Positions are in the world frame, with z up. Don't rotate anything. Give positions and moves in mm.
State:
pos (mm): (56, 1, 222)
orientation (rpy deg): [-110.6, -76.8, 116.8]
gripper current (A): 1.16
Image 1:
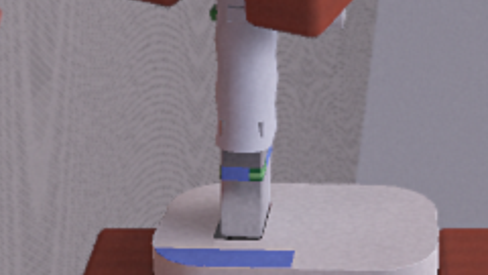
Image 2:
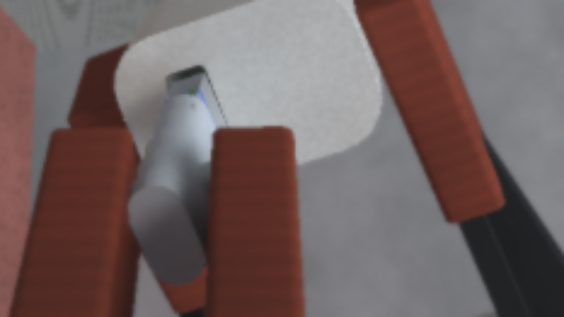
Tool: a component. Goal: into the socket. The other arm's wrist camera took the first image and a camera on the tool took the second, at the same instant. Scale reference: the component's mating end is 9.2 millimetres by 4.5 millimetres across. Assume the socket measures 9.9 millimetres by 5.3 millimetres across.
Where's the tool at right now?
(56, 1, 222)
